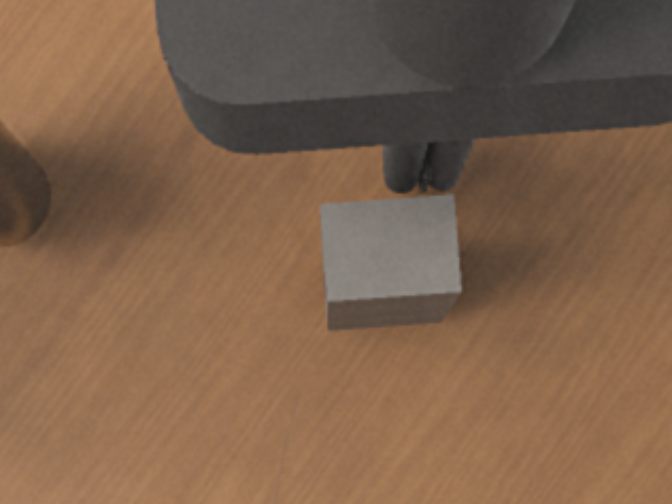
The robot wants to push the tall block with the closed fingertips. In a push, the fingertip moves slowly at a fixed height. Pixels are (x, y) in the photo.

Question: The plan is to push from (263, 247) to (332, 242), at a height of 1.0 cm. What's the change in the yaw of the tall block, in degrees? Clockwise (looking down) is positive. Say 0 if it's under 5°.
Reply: 20
